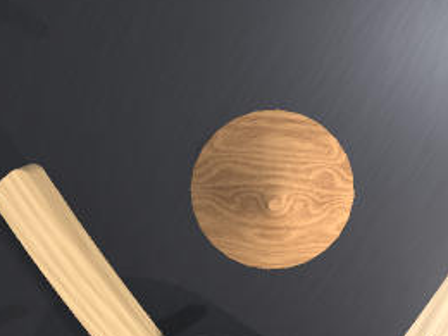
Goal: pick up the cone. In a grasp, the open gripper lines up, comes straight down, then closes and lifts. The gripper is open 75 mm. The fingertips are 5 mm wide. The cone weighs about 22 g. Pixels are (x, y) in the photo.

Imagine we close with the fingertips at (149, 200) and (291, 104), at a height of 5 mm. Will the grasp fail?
Yes.
